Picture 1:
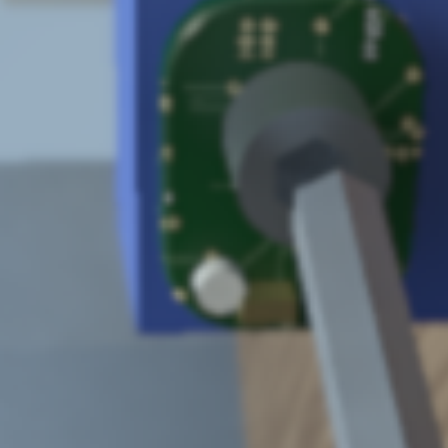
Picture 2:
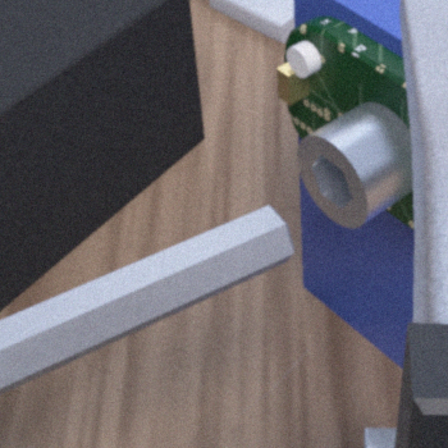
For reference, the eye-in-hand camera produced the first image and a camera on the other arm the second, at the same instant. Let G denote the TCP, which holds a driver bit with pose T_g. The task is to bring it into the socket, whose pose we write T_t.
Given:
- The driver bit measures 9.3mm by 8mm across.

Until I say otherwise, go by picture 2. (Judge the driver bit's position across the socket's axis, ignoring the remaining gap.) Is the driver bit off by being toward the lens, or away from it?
Toward the lens, 2 mm.
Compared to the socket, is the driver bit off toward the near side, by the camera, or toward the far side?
Toward the near side, 2 mm.
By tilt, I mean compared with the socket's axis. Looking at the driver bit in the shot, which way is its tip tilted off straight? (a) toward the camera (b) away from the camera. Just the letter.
a
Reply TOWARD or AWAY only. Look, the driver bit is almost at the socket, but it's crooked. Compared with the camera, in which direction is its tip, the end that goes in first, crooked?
TOWARD
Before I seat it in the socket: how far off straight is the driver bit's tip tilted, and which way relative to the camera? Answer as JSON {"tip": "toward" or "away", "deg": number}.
{"tip": "toward", "deg": 4.4}
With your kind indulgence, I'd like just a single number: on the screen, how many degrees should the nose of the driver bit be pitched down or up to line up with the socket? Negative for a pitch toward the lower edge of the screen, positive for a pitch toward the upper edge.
+8.1°
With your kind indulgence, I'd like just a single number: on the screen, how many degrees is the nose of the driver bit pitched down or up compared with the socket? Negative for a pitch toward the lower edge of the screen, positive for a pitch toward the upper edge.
-8.1°
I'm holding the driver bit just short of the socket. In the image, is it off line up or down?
down
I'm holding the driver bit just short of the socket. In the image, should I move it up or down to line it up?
up
